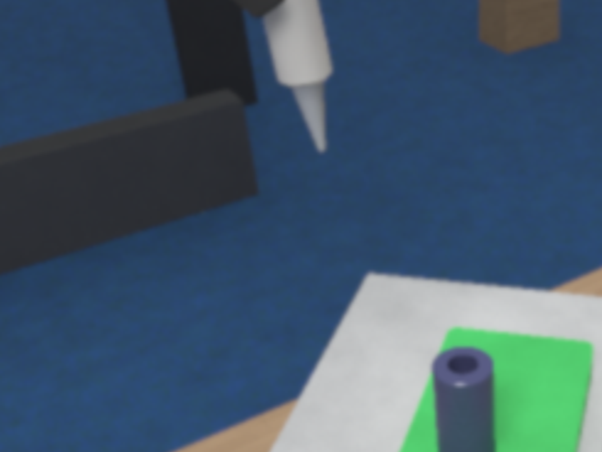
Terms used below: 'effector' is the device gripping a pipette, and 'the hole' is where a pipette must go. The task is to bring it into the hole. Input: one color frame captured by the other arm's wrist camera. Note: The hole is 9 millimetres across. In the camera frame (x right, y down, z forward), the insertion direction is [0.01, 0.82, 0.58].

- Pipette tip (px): x=322, y=149
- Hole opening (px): x=462, y=364
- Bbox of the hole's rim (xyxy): [447, 354, 478, 374]
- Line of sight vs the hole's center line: 51 degrees
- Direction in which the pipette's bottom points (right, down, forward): [0.10, 0.83, 0.55]
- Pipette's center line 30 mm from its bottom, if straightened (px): x=307, y=34
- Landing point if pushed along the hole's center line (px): x=347, y=345

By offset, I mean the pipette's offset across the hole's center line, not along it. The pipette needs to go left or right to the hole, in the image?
Right

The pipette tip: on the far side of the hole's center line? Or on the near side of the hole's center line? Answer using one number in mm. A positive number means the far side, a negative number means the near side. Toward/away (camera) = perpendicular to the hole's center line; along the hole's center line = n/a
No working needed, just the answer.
14

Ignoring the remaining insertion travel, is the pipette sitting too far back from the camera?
Yes.

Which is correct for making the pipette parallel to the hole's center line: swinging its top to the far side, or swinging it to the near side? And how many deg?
Near side, 3 degrees

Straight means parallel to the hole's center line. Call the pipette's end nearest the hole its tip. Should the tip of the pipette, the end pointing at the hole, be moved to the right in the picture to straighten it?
No

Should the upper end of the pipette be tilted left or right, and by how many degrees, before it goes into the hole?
Right, 5 degrees
